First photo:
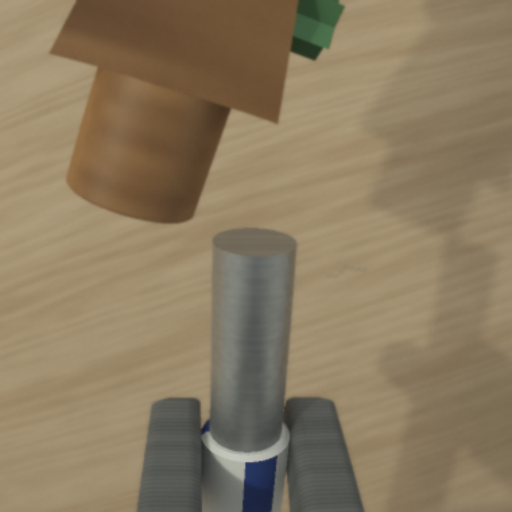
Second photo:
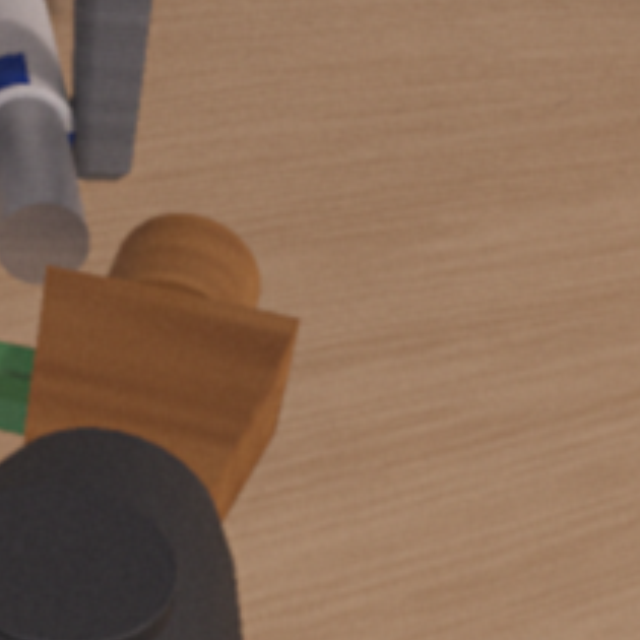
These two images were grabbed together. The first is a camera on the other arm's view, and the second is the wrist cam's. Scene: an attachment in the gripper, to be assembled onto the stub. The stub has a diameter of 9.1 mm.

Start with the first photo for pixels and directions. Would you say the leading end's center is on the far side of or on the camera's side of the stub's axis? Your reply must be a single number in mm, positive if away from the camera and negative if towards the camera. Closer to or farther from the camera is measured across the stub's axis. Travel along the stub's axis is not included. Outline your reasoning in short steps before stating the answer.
The first photo: leading end at (129, 197), stub at (254, 241)
The second photo: leading end at (187, 277), stub at (43, 244)
Let g be the gap along the axis, d the offset away from the first photo's camera, and s the offset to the right in the first photo
s ≈ -13.3 mm
In the first photo it looks 4.2 mm out along the axis: 0.94 g + 0.33 d + 0.04 s = 4.2
In the second photo it looks 5.0 mm out along the axis: 0.5 g + 0.85 d - 0.18 s = 5.0
Solving: g = 5.0 mm, d = 0.1 mm
=> 0.1
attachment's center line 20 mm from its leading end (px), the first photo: (189, 14)
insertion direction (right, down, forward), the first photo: [0.00, 0.89, 0.46]
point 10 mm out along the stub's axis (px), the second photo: (51, 299)
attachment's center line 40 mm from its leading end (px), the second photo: (96, 551)
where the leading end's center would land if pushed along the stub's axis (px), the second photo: (179, 252)
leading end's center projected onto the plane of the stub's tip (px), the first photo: (131, 240)
